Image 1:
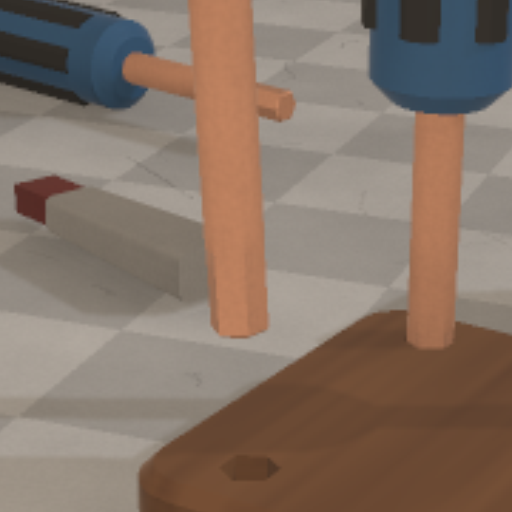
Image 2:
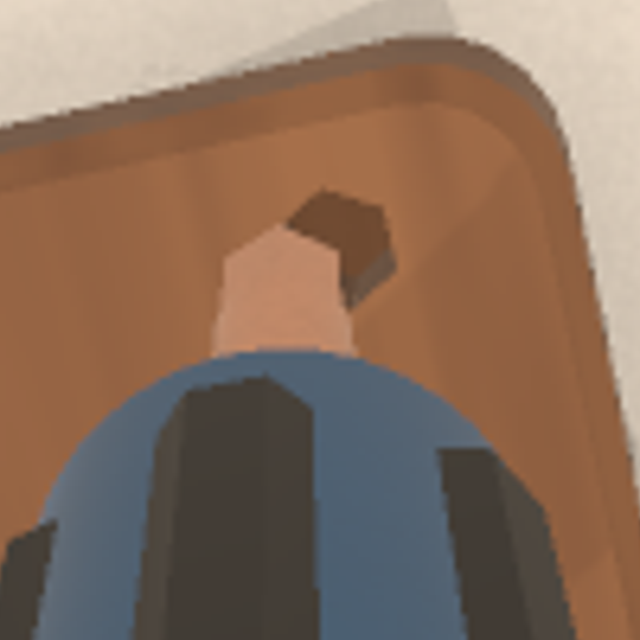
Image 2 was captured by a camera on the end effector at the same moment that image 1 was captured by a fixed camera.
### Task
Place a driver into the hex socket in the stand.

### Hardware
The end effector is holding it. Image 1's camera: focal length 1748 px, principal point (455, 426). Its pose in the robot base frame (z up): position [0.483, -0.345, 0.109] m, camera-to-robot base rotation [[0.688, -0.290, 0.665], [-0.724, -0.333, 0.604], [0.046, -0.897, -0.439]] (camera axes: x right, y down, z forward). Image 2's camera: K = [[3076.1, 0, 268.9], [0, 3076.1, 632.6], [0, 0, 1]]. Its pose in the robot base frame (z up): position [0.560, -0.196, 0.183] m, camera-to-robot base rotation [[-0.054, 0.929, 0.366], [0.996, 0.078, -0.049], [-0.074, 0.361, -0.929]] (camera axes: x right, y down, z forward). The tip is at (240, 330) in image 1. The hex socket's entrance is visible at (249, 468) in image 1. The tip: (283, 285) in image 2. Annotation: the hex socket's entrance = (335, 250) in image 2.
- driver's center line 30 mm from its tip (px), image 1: (223, 65)
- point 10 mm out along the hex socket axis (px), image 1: (249, 392)
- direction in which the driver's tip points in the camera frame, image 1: [0.01, 0.92, 0.40]
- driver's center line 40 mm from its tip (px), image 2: (284, 548)
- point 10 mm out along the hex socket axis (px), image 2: (325, 295)
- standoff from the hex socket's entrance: 19.3 mm
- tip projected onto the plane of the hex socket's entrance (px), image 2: (306, 198)
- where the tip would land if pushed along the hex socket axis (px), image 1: (241, 481)

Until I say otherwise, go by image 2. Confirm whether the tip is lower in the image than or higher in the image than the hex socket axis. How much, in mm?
higher, 3.0 mm

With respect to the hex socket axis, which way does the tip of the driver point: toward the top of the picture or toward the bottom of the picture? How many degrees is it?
0°

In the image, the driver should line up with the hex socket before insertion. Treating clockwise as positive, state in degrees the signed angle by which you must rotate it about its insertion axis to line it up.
-10°

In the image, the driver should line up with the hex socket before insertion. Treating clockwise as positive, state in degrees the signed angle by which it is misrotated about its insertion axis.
+10°

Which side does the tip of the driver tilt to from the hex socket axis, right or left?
left

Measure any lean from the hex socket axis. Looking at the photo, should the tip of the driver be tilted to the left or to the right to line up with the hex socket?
To the right.

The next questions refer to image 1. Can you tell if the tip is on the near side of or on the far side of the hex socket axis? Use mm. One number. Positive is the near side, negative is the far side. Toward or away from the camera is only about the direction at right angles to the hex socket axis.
3.3

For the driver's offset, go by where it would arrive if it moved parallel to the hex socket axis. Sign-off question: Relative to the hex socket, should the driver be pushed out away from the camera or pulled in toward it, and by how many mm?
Out away from the camera, 3.3 mm
